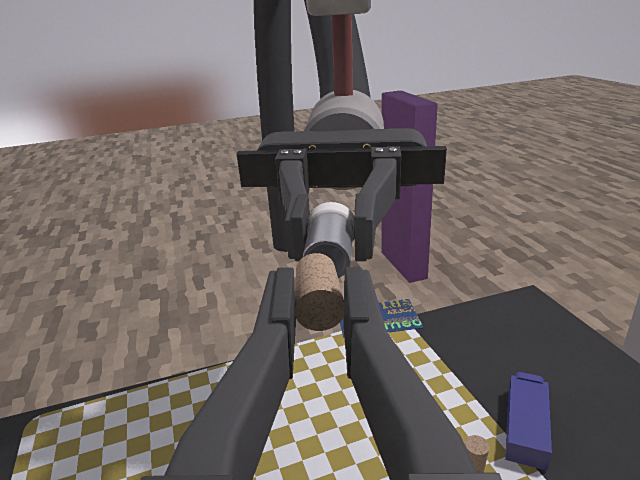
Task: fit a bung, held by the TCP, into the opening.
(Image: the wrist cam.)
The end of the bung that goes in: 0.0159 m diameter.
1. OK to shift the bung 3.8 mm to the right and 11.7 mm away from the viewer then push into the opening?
Not yet. Tilt the bung's rear end 9° to the left and 2° away from the viewer, pivoting on its tip. Then make that move, and guide it straight in.
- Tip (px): (315, 270)
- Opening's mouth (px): (326, 261)
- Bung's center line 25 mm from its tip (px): (320, 311)
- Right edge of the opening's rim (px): (345, 264)
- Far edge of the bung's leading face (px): (313, 286)
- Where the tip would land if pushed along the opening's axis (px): (321, 236)
